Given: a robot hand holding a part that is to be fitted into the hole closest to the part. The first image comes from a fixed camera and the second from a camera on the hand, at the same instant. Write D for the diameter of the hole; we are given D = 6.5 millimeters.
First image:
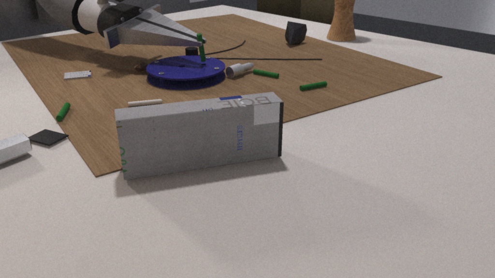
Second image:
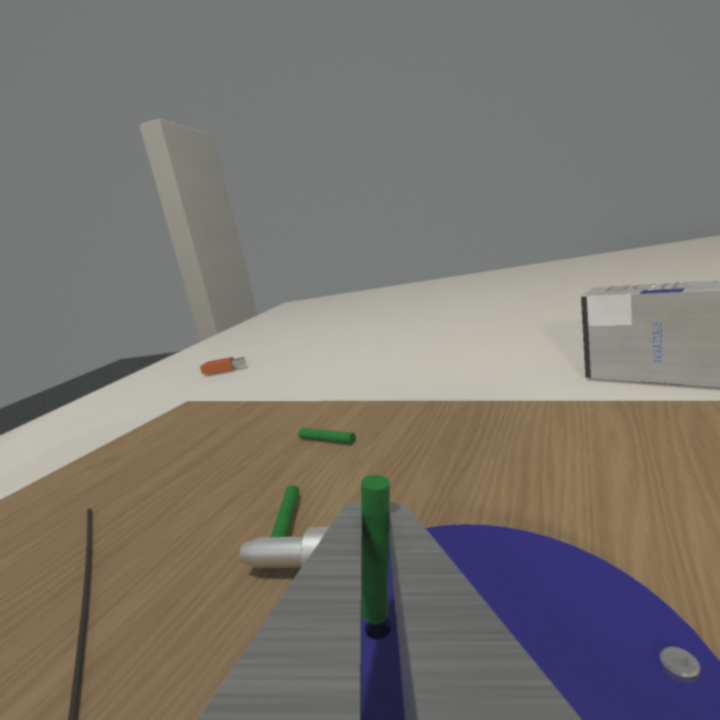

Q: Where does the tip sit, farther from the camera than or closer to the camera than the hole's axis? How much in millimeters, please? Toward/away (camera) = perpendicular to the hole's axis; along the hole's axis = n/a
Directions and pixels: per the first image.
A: 0.0 mm
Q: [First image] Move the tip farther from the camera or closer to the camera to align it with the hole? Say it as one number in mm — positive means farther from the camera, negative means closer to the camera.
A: 0.0
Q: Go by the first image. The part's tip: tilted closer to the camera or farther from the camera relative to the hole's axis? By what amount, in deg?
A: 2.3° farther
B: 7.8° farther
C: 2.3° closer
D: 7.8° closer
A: B
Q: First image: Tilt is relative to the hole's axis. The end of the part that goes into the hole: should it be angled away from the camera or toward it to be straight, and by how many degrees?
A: Toward the camera, 7.8°
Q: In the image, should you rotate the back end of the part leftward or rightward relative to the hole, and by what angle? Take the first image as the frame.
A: Rightward, 6.5°
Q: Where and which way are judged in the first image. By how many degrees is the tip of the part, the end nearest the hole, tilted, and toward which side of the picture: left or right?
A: 6.5° to the right
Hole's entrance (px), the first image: [203, 64]
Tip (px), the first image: [203, 60]
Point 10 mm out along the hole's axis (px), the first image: [203, 56]
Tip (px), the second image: [374, 612]
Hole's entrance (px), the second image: [378, 627]
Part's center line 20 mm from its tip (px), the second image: [375, 541]
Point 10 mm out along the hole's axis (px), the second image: [370, 594]
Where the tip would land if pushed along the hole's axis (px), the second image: [378, 627]
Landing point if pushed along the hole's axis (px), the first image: [203, 64]
